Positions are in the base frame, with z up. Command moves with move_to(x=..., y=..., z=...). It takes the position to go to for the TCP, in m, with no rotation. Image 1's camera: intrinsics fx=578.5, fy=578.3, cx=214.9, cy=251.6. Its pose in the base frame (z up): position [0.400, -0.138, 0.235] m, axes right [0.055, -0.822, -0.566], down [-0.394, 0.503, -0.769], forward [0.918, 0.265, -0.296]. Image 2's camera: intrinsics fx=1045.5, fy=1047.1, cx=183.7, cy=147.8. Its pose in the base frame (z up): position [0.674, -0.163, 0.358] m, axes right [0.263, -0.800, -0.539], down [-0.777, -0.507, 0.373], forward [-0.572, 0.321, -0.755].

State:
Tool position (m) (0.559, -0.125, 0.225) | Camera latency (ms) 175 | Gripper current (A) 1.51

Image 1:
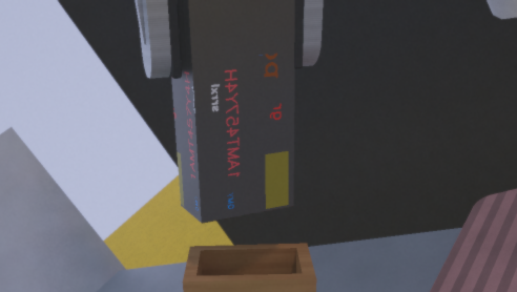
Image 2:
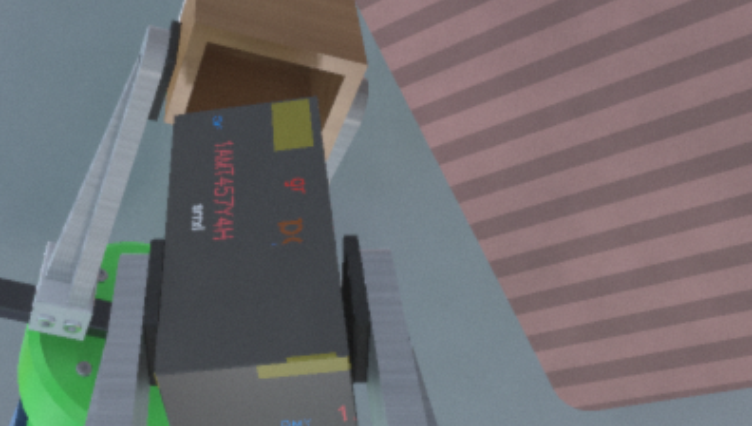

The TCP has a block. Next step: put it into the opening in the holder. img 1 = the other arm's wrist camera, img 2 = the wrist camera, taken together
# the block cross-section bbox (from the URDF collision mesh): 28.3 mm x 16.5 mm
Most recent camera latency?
175 ms

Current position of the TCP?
(0.559, -0.125, 0.225)

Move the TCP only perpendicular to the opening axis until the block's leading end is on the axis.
move_to(x=0.559, y=-0.128, z=0.223)
